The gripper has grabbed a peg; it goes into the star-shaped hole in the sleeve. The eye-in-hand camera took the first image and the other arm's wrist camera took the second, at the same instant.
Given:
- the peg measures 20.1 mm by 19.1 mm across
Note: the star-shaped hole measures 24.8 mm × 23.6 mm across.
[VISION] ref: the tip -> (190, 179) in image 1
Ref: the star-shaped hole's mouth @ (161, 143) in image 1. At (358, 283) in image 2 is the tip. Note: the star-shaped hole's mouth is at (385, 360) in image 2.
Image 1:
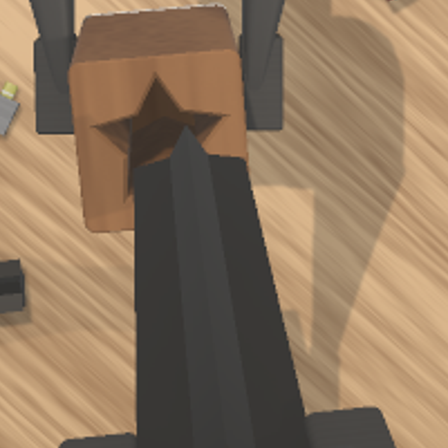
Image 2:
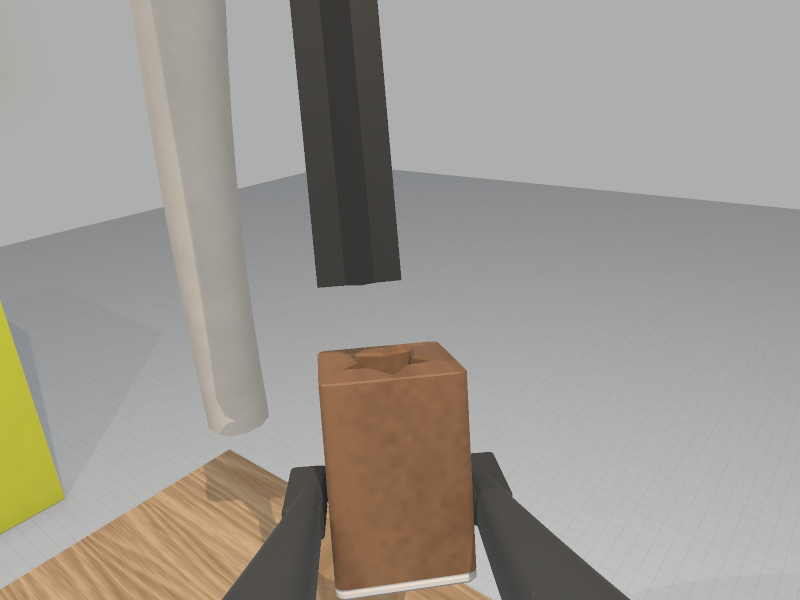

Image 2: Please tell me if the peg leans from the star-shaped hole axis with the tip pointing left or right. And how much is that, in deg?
Right, 1°
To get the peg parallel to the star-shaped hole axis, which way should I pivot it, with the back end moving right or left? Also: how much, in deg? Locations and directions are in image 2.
Right, 1°
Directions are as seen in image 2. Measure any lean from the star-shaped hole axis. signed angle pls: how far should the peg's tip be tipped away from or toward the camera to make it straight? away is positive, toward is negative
+4°
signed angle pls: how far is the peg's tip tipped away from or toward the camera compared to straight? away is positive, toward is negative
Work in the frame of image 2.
-4°
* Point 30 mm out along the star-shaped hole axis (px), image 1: (162, 192)
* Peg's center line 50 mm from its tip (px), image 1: (206, 305)
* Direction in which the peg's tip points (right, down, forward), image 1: [-0.07, -0.28, 0.96]
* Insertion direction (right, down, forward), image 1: [-0.05, -0.22, 0.97]
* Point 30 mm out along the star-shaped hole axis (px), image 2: (377, 237)
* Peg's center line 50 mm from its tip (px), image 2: (339, 73)
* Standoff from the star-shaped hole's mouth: 19.2 mm
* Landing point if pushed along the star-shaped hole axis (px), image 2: (364, 360)
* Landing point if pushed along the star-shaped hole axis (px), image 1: (188, 149)
